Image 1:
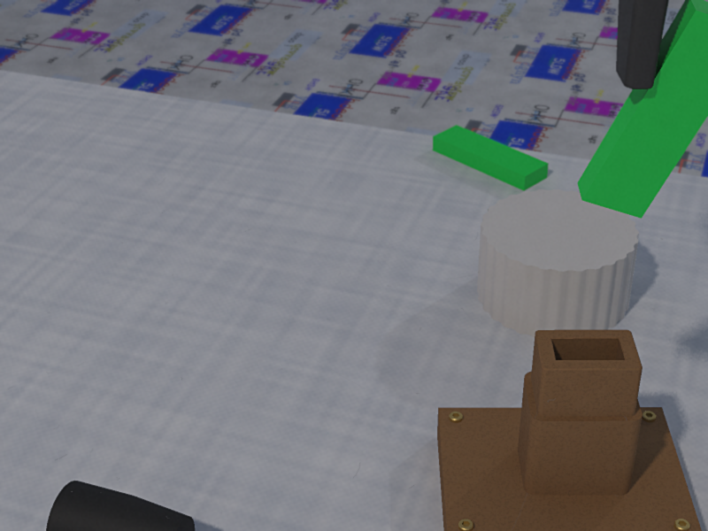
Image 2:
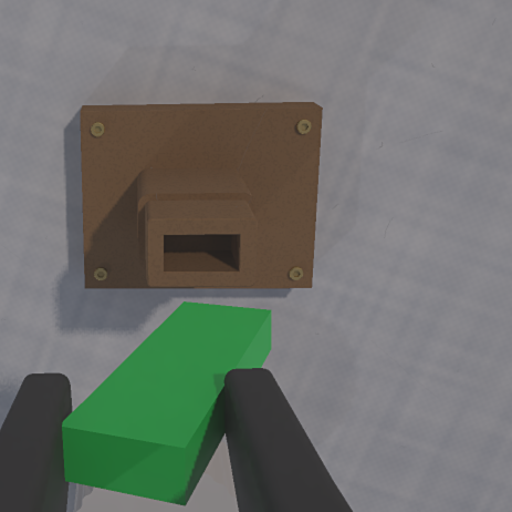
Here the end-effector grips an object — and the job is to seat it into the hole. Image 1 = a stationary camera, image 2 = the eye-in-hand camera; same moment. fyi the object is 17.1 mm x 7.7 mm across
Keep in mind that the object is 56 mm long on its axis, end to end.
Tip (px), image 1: (609, 200)
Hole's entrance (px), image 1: (587, 348)
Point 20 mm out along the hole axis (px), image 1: (595, 291)
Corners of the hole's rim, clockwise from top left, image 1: (551, 338), (618, 337), (625, 359), (556, 359)
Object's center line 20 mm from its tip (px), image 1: (647, 139)
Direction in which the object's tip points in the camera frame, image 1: [-0.34, 0.73, 0.60]
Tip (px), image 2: (226, 324)
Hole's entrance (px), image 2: (201, 253)
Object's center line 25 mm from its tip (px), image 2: (190, 373)
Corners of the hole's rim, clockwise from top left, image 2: (163, 235), (240, 234), (239, 271), (163, 272)
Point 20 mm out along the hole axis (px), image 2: (209, 282)
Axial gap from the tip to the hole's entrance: 51.4 mm
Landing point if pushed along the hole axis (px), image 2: (202, 239)
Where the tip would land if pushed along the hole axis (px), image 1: (589, 357)
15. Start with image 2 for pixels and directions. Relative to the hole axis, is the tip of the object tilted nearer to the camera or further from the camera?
Further
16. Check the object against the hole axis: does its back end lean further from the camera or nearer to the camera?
Nearer
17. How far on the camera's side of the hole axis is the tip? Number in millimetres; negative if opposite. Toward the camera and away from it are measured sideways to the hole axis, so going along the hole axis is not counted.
3.7
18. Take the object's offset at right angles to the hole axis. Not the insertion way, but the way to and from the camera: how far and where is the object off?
3.7 mm too close to the camera
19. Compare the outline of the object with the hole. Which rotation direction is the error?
Counterclockwise
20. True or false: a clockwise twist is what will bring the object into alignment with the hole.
True
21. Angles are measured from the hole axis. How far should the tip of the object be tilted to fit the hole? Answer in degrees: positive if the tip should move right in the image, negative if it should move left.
-18°
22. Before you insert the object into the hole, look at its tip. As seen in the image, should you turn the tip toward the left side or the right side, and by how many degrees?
The left side, 18 degrees
